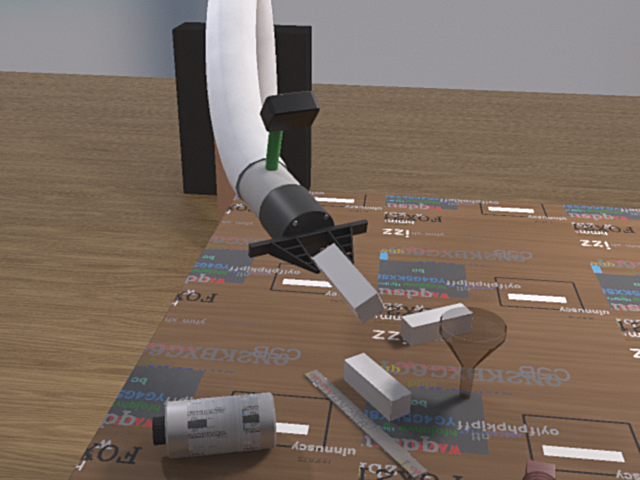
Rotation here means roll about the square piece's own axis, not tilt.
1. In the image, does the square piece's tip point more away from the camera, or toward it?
toward
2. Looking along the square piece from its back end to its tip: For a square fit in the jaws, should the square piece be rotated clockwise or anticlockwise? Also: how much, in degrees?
anticlockwise, 28 degrees
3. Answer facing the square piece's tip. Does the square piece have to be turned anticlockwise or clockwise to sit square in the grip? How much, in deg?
clockwise, 28 degrees
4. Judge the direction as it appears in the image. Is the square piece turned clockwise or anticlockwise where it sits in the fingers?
anticlockwise
